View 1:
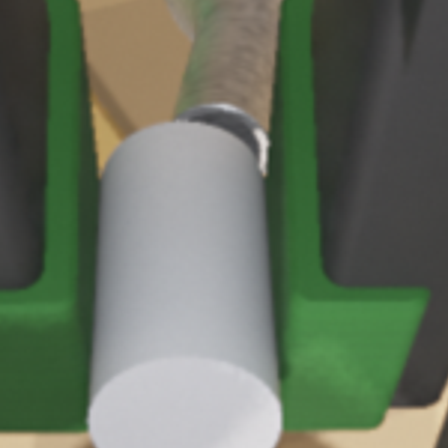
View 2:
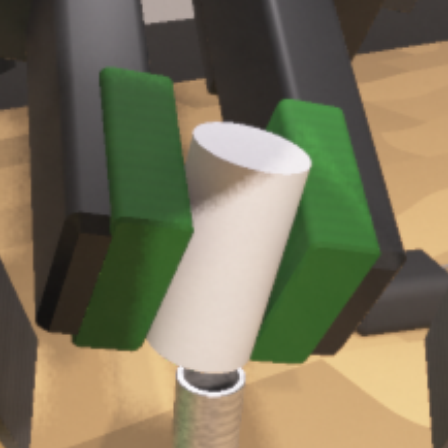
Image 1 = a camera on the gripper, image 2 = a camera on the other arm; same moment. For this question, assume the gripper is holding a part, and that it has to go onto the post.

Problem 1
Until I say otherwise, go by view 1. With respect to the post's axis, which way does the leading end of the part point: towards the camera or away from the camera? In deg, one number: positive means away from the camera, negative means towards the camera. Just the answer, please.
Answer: 3
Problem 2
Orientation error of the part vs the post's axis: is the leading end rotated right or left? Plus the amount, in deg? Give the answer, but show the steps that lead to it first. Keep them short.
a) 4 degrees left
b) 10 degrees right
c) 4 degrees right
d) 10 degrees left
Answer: Leading end at (182, 187)
20 mm back along its center line: (184, 343)
If it were straight, that would be at (141, 343)
The difference has a component of 41.7 px right
At about 12.26 px/mm, that's 41.7 / 12.26 = 3.4 mm
Its back end leans asin(3.4 / 20) = 10° that way, so its leading end points left
Final answer: d
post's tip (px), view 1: (218, 149)
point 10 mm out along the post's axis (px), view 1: (201, 220)
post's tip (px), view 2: (211, 374)
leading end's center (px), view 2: (197, 343)
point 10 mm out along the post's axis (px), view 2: (216, 315)
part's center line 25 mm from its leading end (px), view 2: (244, 176)
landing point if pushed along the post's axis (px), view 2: (194, 376)
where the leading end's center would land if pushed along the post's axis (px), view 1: (192, 148)
